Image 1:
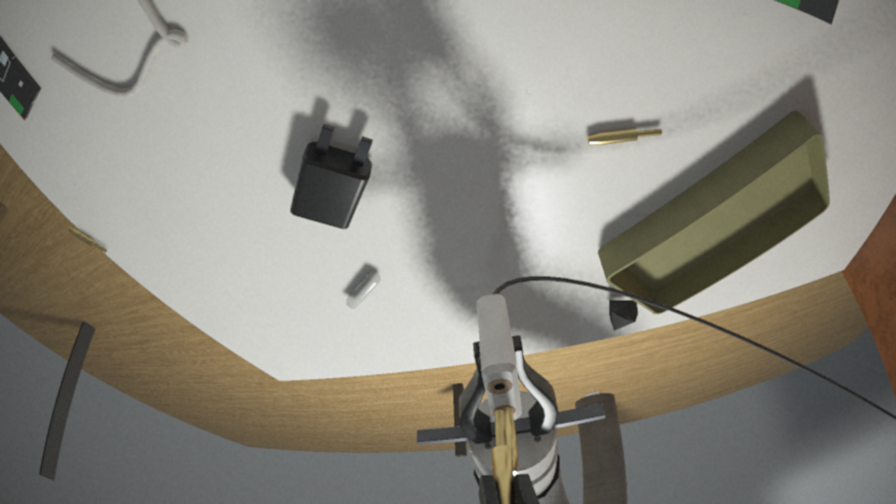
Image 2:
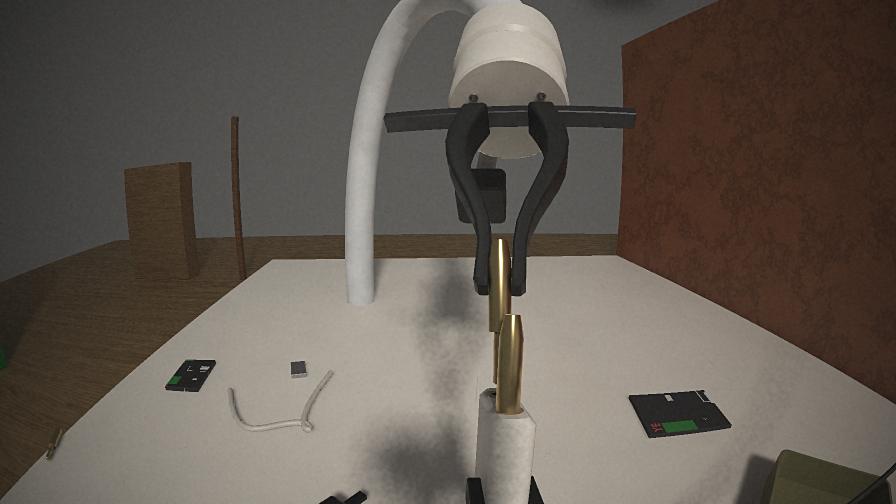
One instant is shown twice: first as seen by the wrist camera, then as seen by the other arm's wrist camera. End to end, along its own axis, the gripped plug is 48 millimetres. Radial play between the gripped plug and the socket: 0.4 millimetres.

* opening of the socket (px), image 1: (499, 386)
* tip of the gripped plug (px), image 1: (499, 411)
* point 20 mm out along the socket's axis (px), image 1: (504, 429)
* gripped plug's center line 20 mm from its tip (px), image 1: (502, 454)
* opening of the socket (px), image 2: (498, 394)
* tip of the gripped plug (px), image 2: (499, 383)
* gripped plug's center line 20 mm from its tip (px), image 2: (499, 325)
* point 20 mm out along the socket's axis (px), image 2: (501, 340)
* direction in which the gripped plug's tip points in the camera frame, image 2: [0.00, 0.99, -0.11]
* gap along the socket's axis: 6 mm
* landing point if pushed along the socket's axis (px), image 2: (498, 401)
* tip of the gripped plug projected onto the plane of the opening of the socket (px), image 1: (498, 399)

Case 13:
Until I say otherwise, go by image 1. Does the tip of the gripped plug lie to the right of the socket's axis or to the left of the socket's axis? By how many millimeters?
1 mm left

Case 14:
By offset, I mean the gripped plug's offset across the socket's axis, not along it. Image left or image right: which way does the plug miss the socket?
Image left

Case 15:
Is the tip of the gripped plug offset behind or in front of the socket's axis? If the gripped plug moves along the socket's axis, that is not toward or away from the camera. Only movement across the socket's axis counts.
behind

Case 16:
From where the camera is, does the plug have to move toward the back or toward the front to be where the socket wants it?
front
